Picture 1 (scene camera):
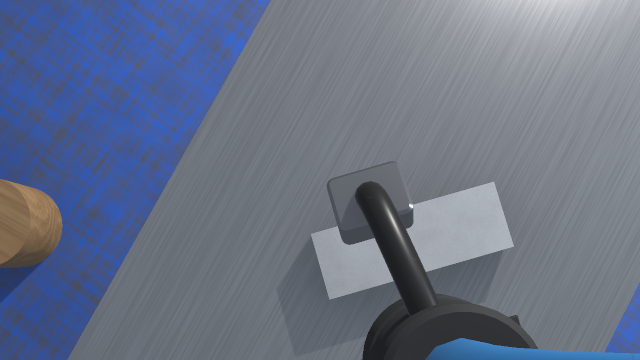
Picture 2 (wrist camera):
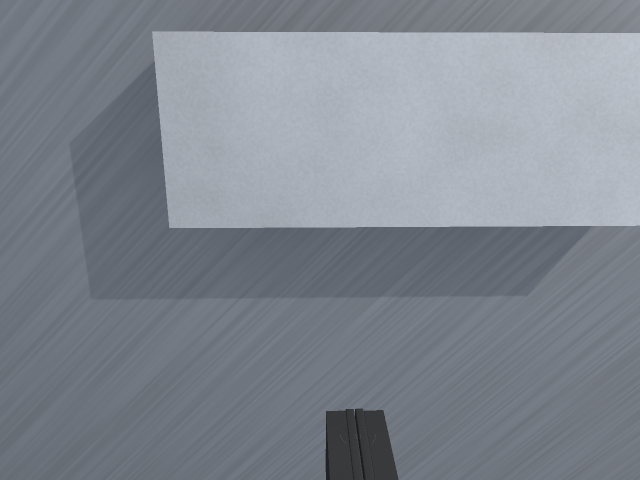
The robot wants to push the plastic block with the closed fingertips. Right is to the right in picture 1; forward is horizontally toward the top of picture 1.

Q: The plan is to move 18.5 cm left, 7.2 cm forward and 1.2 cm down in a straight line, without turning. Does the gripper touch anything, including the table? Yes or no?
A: No
